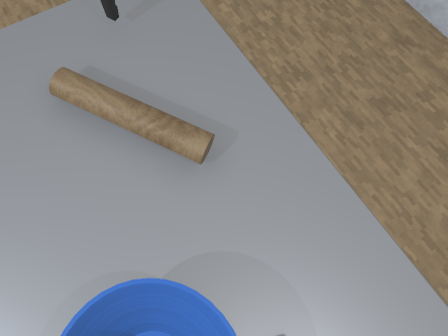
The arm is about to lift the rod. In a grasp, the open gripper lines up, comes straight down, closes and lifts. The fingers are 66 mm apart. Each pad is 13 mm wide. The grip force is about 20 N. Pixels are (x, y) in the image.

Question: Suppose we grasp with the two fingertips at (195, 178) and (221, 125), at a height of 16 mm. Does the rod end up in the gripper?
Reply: Yes
